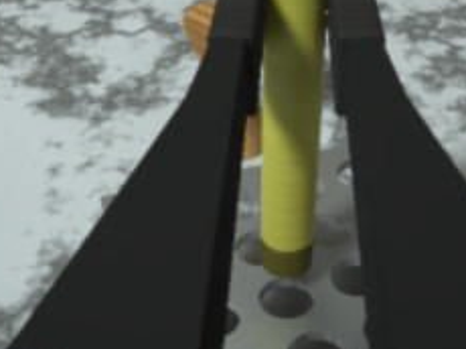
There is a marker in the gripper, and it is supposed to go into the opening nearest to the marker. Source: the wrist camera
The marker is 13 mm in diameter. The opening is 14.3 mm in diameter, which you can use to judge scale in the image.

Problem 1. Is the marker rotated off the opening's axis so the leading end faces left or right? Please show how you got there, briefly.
Leading end at (286, 263)
50 mm back along its center line: (292, 103)
If it were straight, that would be at (284, 109)
The difference has a component of 8.1 px right
At about 4.61 px/mm, that's 8.1 / 4.61 = 1.8 mm
Its upper end leans asin(1.8 / 50) = 2° that way, so its leading end points left
So: Left

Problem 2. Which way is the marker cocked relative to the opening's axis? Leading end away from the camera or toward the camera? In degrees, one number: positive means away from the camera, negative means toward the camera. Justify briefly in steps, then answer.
If it were straight, the marker would be seen about 42° from end-on
It's seen about 45° from end-on
Its upper end leans 45 - 42 = 3° away from the camera, so its leading end points toward the camera
So: -3

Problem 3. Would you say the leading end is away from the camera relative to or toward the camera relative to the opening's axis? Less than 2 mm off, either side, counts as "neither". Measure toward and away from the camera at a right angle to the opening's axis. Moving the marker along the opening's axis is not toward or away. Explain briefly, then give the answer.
Leading end at (286, 263), opening at (286, 297)
Gap along the axis ≈ 6.8 mm
Pushed straight in, it lands at (286, 279)
Its miss has a component of 18.2 px away from the camera
Scale that way ≈ 2.82 px/mm
Offset = 18.2 / 2.82 = 6.5 mm
So: Away

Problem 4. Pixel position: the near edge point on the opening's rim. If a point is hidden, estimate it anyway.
(286, 318)

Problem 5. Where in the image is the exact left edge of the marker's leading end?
(264, 262)

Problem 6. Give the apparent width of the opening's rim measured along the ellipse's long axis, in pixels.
56 px

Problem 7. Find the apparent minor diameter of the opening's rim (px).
41 px

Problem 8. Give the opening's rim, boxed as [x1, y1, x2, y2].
[258, 277, 314, 318]
